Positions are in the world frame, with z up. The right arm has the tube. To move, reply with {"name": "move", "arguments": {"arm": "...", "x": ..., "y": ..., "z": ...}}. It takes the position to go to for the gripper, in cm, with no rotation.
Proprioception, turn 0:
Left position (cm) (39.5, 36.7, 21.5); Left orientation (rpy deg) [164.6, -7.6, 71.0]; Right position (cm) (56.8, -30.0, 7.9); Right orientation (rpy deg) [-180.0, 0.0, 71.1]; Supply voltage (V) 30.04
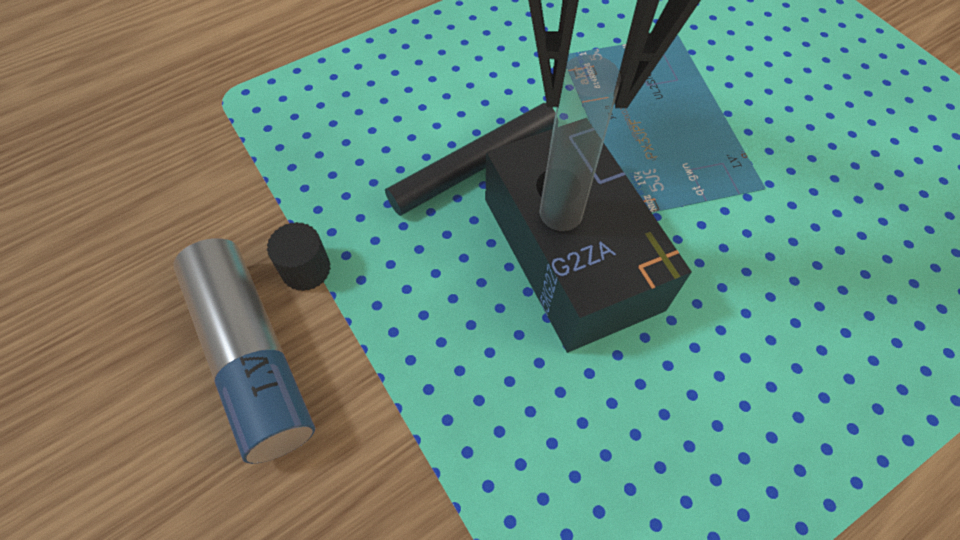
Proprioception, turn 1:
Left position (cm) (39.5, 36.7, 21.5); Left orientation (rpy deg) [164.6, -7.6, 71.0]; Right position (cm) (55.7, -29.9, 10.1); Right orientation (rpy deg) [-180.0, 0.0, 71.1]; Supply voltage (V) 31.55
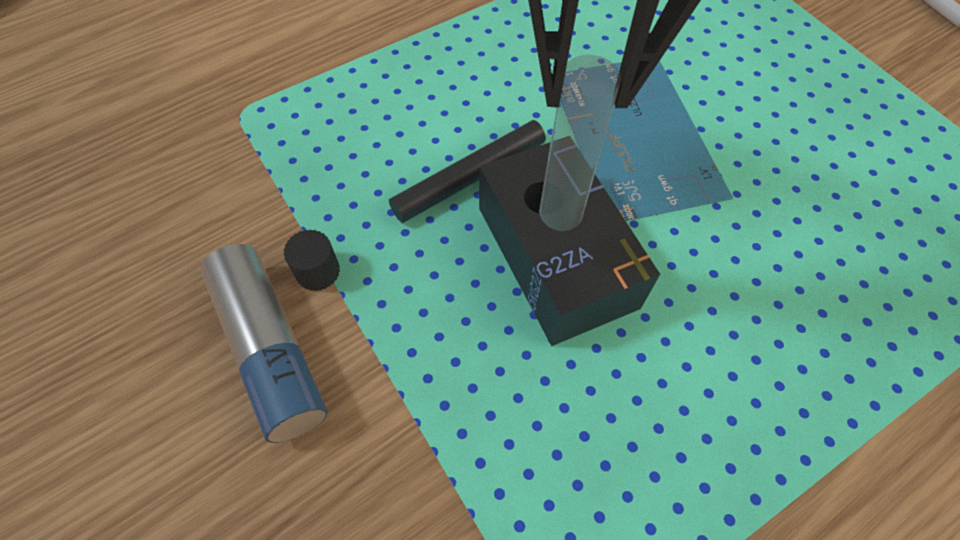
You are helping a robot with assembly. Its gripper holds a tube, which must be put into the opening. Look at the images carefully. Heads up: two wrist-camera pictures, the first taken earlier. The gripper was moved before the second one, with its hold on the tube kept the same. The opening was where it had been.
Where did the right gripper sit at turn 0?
(56.8, -30.0, 7.9)

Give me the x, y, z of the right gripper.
(55.7, -29.9, 10.1)
